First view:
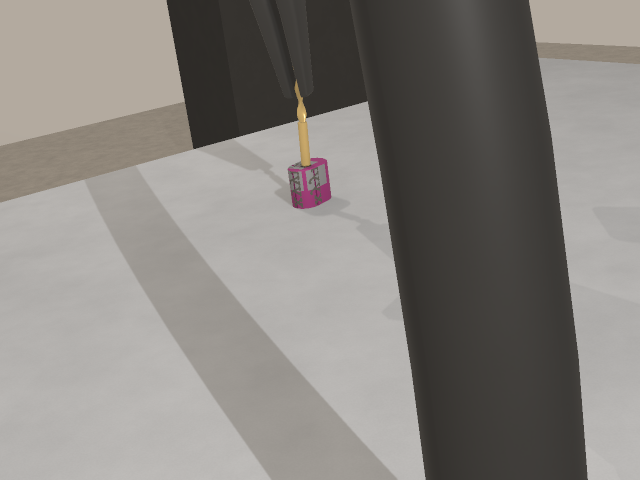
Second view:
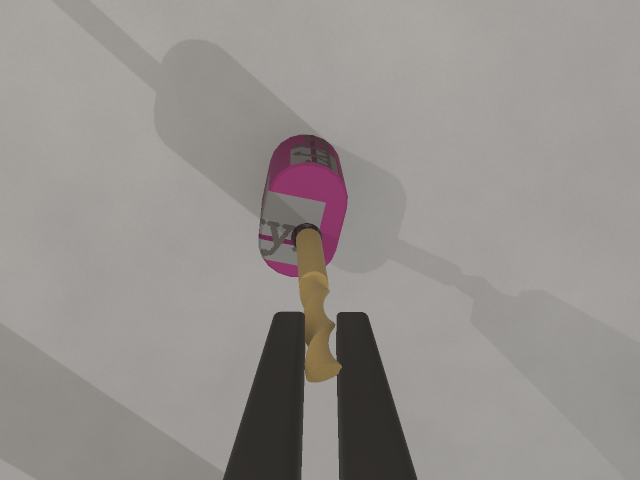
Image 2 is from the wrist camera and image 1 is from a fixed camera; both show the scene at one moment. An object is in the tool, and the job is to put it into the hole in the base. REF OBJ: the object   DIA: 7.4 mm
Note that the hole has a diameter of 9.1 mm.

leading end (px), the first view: (306, 165)
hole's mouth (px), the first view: (305, 165)
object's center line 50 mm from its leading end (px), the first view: (300, 102)
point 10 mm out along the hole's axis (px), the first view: (304, 153)
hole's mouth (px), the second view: (306, 237)
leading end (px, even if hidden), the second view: (308, 239)
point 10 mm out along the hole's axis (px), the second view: (307, 251)
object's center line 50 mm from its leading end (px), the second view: (316, 311)
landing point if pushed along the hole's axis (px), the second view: (308, 239)
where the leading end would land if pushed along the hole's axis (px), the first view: (306, 165)

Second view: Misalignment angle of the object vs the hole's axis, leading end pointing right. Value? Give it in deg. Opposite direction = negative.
-1

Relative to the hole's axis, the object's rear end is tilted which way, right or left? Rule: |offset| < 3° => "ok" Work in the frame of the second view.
ok

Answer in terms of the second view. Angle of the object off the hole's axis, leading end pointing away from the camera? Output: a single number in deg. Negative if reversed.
+3
